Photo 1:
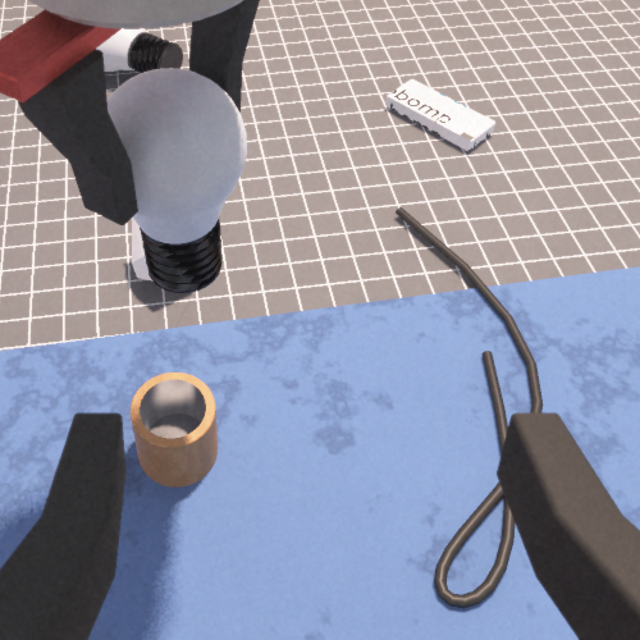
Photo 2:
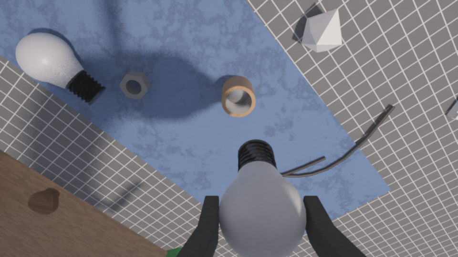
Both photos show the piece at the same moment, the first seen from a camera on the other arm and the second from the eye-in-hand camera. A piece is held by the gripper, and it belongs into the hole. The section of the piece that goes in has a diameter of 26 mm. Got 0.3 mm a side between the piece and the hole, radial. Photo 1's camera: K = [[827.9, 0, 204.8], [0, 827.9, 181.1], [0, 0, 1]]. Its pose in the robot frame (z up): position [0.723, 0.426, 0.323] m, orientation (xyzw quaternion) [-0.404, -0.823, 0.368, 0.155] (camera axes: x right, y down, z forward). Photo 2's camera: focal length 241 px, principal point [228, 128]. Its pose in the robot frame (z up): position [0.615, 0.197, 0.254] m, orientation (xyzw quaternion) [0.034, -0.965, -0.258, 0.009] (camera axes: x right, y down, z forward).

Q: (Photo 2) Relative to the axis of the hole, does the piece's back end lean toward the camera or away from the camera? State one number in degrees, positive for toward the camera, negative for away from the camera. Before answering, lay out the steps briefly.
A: If it were straight, the piece would be seen about 36° from end-on
It's seen about 36° from end-on
Its back end leans 36 - 36 = 0°
Answer: 0
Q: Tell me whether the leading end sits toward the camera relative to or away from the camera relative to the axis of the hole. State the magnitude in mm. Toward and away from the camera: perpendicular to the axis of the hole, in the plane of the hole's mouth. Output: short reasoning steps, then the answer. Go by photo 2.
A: Photo 2: leading end at [255, 153], hole at [238, 102]
Photo 1: leading end at [185, 265], hole at [172, 408]
Let g be the gap along the axis, d the offset away from photo 2's camera, and s the offset to the right in photo 2
s ≈ 8.9 mm
In photo 2 it looks 37.6 mm out along the axis: 0.4 g + 0.91 d - 0.04 s = 37.6
In photo 1 it looks 45.6 mm out along the axis: 0.53 g - 0.48 d + 0.7 s = 45.6
Solving: g = 80.2 mm, d = 6.5 mm
Answer: 6.5 mm away
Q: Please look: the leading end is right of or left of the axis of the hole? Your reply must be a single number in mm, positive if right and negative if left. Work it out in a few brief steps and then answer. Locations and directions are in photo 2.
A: Leading end at [255, 153], hole at [238, 102]
Gap along the axis ≈ 79.9 mm
Pushed straight in, it lands at [248, 106]
Its miss has a component of 8.9 px right
Scale that way ≈ 1.0 px/mm
Offset = 8.9 / 1.0 = 8.9 mm
Answer: 8.9
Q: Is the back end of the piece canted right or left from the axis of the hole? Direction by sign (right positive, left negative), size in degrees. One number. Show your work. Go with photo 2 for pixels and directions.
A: Leading end at [255, 153]
50 mm back along its center line: [260, 207]
If it were straight, that would be at [264, 207]
The difference has a component of 3.7 px left
At about 1.86 px/mm, that's 3.7 / 1.86 = 2.0 mm
Its back end leans asin(2.0 / 50) = 2° that way, so its leading end points right
Answer: -2
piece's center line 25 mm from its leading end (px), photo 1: [178, 214]
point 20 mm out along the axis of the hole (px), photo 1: [169, 379]
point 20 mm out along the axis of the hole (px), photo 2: [239, 111]
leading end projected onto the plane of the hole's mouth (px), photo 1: [196, 396]
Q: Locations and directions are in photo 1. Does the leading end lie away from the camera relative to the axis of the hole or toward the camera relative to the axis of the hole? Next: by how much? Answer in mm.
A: 4.1 mm away
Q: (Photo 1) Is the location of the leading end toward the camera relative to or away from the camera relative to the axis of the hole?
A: away
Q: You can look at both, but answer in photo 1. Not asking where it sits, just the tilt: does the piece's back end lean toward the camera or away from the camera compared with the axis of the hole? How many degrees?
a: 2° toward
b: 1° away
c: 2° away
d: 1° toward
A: a
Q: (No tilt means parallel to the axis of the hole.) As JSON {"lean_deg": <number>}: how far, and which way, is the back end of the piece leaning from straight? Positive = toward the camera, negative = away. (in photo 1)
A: {"lean_deg": 2}
